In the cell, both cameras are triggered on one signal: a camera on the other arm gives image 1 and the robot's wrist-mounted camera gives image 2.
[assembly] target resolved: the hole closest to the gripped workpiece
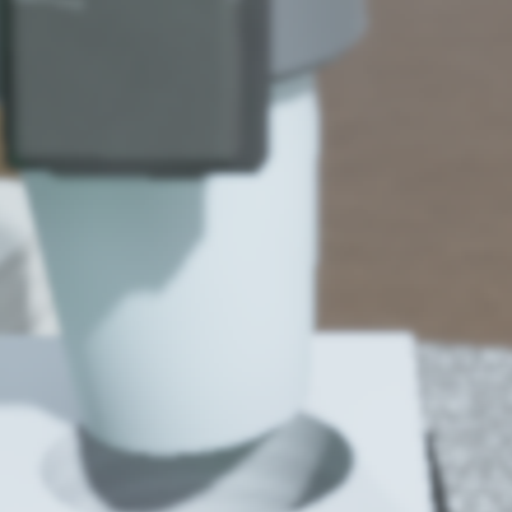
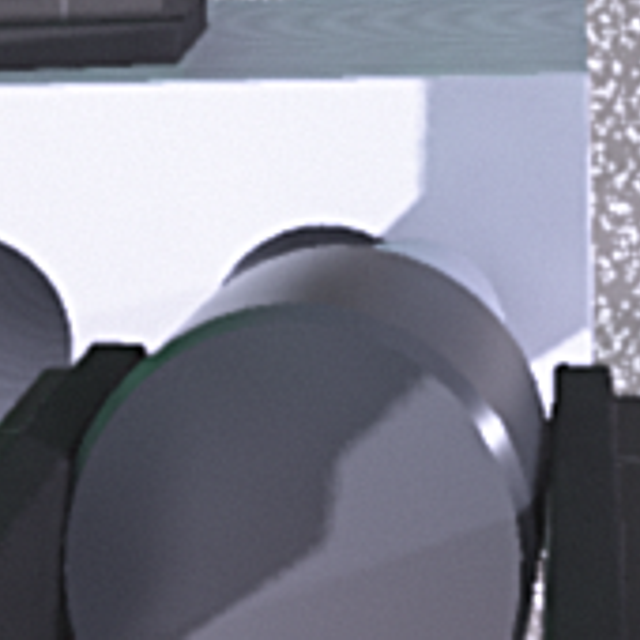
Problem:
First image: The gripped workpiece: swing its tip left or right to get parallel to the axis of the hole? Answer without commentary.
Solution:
Left
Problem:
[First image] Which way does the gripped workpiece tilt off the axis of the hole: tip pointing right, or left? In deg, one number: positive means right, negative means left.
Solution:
5
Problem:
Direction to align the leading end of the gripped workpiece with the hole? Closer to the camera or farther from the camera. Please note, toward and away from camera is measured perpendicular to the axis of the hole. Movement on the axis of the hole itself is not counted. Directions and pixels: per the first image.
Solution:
Closer
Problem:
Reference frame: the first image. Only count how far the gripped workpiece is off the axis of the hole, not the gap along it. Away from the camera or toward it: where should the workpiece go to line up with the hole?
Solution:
Toward it
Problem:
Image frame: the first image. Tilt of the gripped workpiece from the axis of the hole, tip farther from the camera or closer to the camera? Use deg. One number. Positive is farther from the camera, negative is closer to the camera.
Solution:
3
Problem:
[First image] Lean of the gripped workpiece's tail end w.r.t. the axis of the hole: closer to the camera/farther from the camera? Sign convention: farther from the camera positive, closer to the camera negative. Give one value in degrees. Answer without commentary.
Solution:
-3
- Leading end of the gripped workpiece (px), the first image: (195, 397)
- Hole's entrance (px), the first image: (199, 458)
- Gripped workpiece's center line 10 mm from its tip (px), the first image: (182, 277)
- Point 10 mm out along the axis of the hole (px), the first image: (198, 327)
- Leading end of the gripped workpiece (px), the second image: (411, 334)
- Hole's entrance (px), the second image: (323, 341)
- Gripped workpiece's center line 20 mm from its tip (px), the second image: (368, 416)
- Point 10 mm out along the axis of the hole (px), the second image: (303, 389)
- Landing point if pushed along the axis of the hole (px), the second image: (413, 329)
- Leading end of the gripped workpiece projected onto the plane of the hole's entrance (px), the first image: (196, 411)
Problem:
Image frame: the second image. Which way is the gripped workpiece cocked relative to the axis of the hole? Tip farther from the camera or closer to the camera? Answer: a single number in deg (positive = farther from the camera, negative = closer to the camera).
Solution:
4
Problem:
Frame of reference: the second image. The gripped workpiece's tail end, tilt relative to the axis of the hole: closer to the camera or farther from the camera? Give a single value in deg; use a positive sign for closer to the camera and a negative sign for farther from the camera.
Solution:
4
